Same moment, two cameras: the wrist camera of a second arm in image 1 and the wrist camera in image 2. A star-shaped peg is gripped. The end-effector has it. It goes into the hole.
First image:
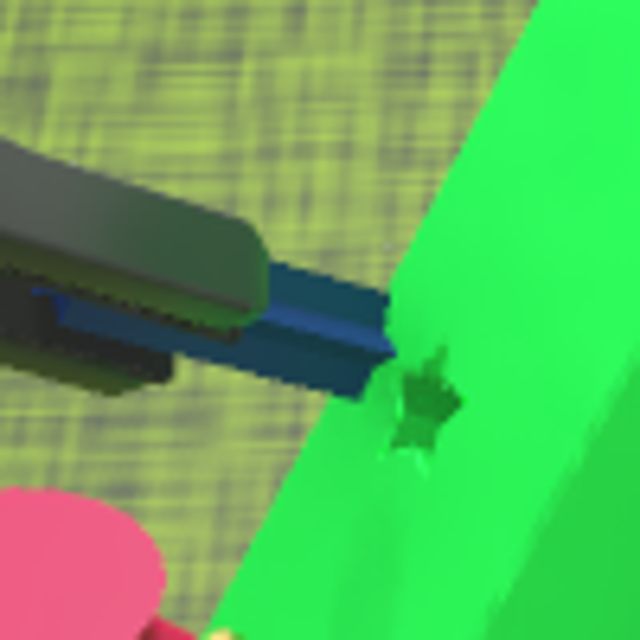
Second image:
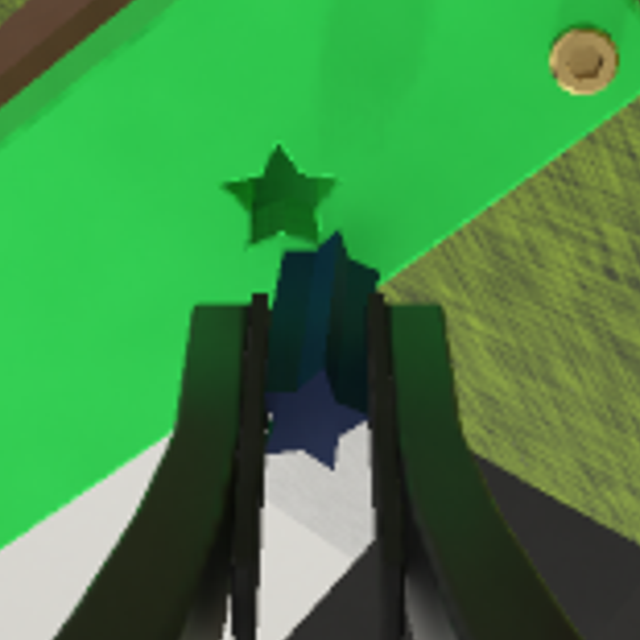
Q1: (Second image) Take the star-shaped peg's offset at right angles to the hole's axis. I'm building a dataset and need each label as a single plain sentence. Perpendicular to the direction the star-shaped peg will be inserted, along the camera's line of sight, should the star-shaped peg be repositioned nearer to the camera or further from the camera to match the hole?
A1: It should be repositioned nearer to the camera.
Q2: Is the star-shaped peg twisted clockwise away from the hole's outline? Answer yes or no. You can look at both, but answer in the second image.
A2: Yes
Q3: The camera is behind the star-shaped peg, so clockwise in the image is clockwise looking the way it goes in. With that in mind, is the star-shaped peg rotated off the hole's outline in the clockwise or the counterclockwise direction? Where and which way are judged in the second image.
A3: It's rotated off in the clockwise direction.
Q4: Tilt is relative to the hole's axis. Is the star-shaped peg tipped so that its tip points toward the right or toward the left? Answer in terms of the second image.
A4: Its tip points toward the right.
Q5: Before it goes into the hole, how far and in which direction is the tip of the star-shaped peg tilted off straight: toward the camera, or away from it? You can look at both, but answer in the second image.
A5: 2° away from the camera
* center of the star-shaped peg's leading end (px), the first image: [365, 344]
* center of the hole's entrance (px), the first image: [422, 407]
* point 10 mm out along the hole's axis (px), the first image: [299, 372]
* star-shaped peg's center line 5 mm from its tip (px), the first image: [306, 328]
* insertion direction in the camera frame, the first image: [0.77, 0.15, 0.62]
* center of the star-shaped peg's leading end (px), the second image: [327, 274]
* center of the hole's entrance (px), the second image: [282, 200]
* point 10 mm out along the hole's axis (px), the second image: [277, 254]
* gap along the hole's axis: 2.0 mm
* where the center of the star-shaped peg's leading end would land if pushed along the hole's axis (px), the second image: [328, 263]
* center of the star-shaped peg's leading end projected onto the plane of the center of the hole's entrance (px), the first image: [389, 351]
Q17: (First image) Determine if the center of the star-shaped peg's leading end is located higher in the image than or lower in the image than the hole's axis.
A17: higher
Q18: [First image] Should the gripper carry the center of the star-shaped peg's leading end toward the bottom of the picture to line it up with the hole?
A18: yes
